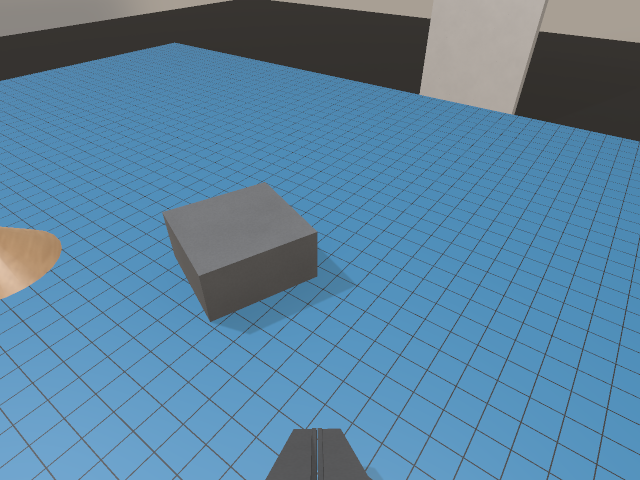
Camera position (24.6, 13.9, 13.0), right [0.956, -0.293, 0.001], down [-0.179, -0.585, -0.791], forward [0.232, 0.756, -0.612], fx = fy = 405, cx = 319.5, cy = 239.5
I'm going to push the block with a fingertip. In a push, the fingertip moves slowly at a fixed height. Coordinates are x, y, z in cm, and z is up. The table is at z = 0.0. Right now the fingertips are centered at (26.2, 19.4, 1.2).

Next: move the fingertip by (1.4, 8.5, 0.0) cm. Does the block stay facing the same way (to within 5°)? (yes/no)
no
